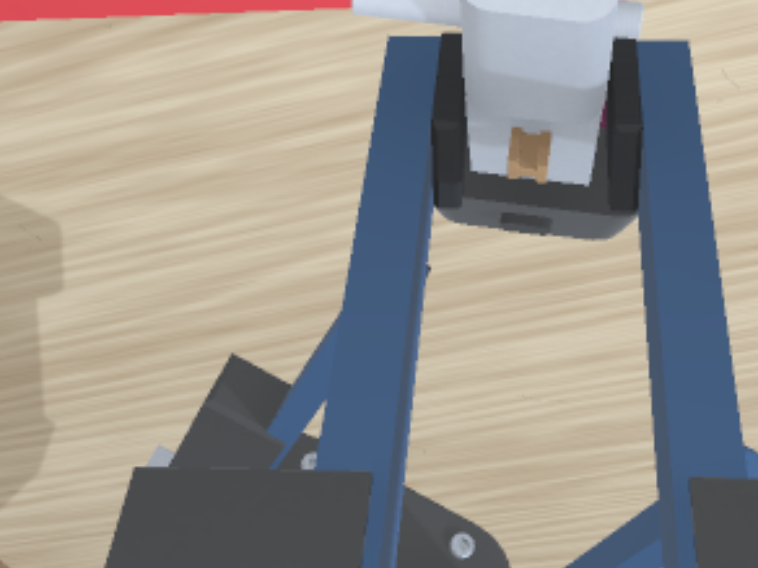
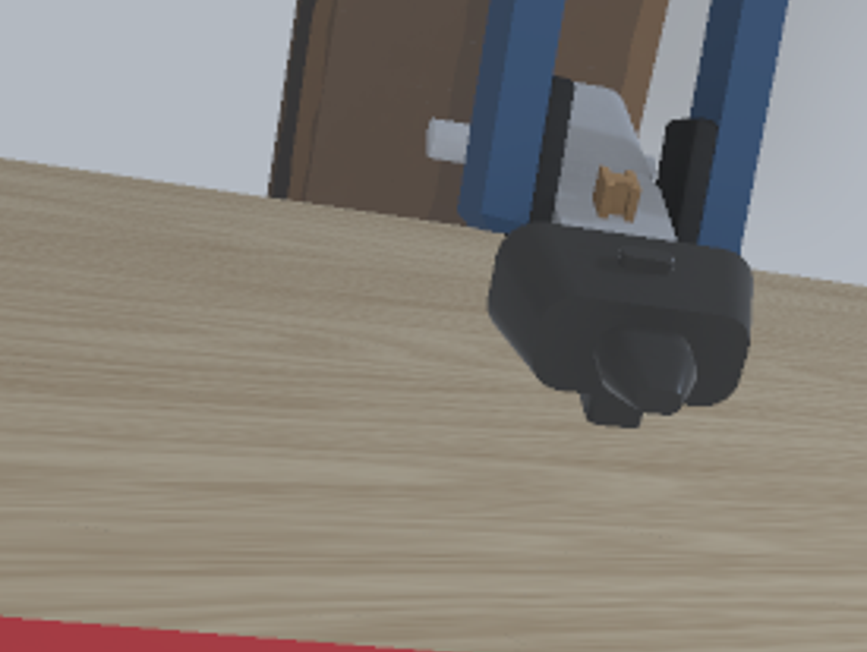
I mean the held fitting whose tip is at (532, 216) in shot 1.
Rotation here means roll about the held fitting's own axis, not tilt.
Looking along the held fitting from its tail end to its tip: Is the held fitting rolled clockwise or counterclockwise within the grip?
clockwise
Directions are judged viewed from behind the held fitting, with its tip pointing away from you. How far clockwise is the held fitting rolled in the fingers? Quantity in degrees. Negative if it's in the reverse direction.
6
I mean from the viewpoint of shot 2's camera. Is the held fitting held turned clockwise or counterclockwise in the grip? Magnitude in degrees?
counterclockwise, 6°
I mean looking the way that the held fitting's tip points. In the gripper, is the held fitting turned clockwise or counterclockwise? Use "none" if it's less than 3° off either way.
clockwise
